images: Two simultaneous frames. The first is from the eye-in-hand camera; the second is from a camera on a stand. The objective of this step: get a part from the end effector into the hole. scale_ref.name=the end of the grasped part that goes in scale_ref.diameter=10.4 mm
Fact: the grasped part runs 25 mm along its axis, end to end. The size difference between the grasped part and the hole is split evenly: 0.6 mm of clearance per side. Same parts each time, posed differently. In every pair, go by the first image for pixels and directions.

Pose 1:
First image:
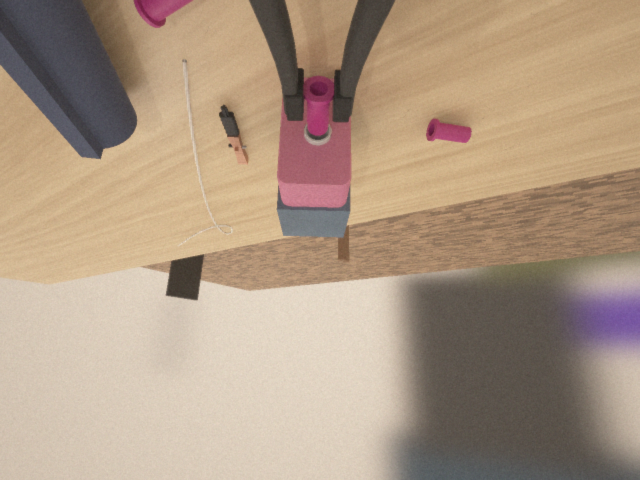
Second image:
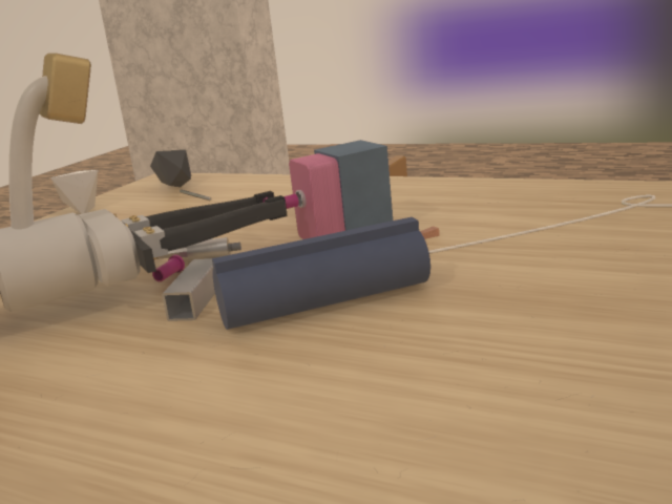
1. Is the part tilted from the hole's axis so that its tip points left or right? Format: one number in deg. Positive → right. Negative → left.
0
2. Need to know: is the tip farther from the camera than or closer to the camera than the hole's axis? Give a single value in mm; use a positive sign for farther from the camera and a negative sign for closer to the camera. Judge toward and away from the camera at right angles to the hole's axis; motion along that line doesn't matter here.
0.0
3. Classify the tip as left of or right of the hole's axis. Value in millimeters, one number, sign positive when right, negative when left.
0.0
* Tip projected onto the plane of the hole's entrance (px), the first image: (317, 130)

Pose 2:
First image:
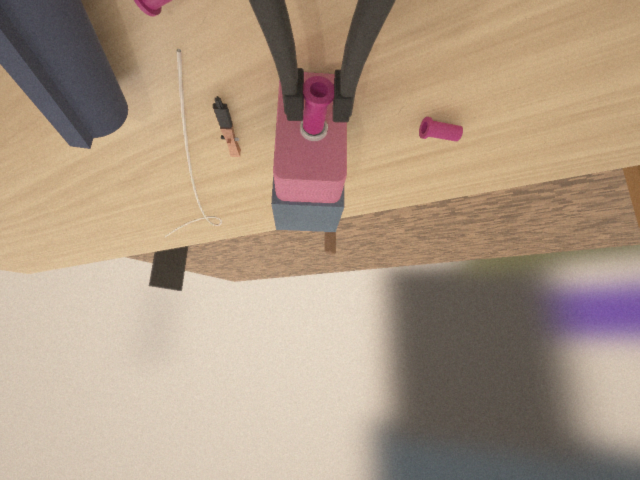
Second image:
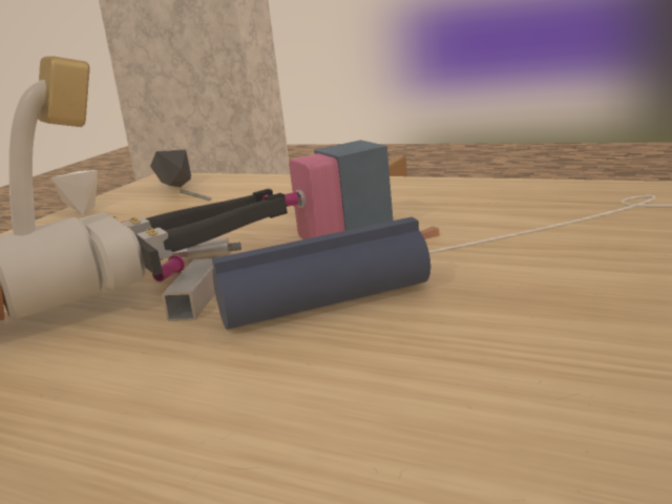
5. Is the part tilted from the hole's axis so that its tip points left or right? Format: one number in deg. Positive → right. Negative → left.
-3
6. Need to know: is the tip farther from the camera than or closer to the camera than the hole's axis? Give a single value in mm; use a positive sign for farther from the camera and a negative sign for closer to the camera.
-1.5
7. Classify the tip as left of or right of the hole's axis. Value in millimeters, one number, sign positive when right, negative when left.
-0.5
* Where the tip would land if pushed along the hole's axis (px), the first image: (312, 128)

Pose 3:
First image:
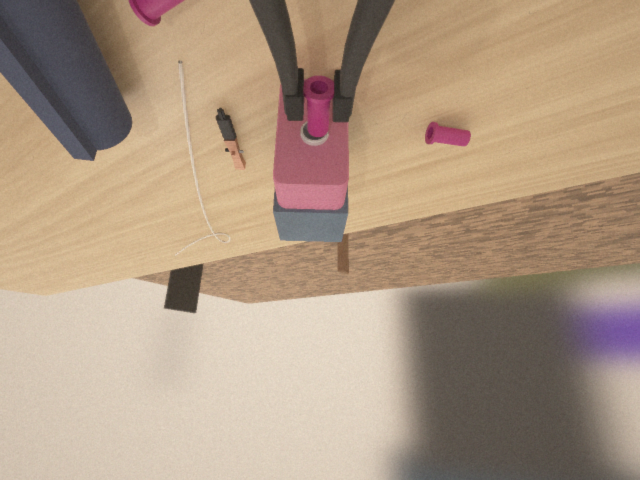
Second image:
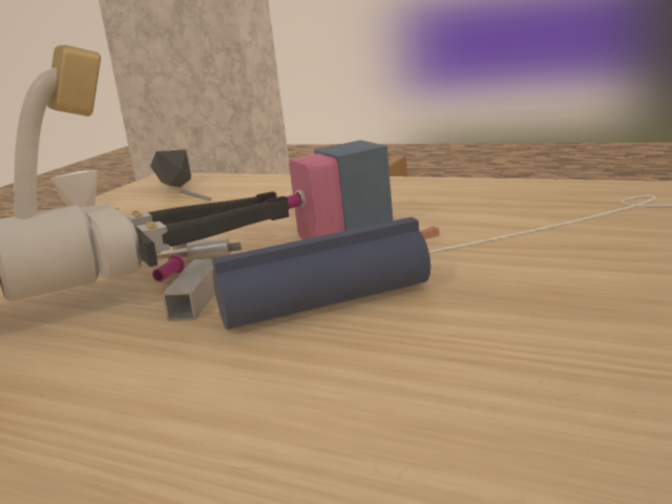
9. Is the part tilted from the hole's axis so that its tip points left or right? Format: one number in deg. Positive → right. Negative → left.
0
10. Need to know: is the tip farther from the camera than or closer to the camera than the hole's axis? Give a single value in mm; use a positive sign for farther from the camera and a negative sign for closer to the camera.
0.8
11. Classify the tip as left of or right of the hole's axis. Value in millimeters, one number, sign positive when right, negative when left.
1.7
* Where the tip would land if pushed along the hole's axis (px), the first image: (317, 129)

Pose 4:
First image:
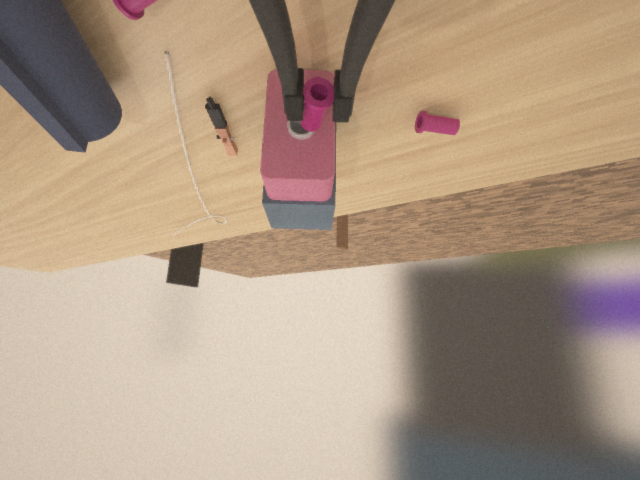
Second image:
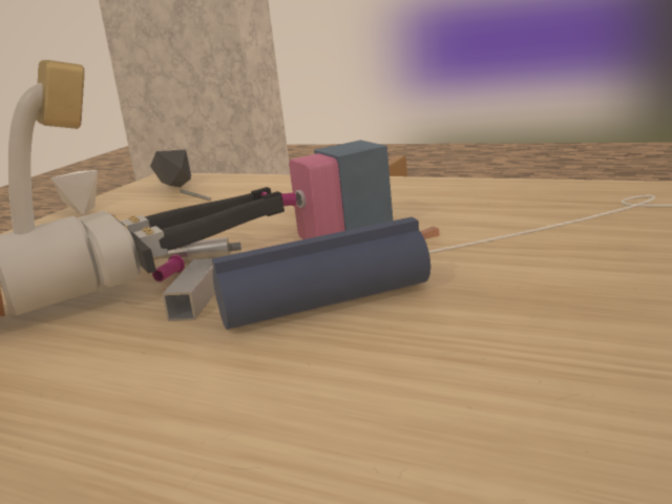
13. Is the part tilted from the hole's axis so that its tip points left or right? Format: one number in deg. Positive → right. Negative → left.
-8
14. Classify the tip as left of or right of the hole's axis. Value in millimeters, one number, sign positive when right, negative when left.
4.8
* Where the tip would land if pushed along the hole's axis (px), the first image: (310, 123)
